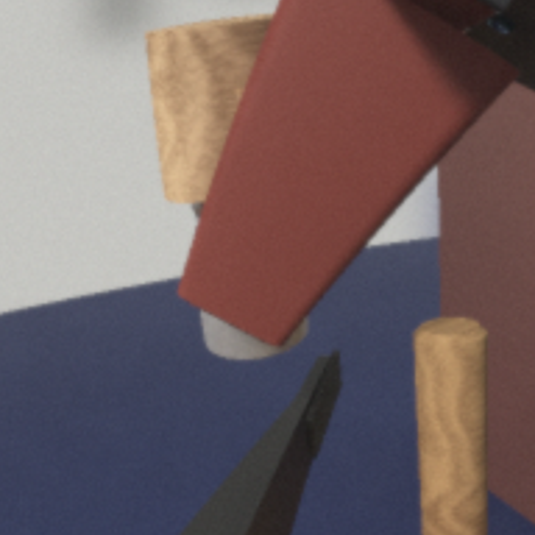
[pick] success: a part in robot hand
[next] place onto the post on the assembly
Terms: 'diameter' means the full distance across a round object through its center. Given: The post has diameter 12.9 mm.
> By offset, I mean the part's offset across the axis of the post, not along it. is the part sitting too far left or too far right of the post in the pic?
too far left
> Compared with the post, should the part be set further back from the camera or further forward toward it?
Further back
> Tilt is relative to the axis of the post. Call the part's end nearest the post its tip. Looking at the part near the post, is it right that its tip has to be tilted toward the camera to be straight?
Yes
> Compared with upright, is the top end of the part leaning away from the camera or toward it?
toward
